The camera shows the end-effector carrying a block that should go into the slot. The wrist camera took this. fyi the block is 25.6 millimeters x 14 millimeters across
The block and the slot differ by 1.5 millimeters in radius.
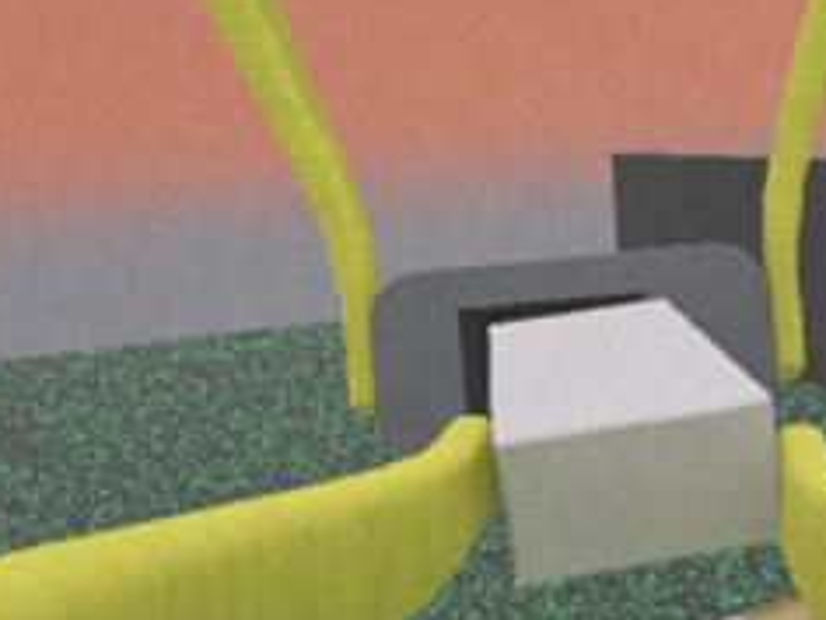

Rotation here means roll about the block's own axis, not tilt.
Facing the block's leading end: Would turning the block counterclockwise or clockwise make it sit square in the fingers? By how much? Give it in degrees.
Counterclockwise, 9°
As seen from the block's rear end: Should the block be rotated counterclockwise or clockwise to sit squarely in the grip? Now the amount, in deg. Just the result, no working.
Clockwise, 9°
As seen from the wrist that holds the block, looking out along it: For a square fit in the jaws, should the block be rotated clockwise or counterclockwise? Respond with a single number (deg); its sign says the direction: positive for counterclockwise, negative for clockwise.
-9
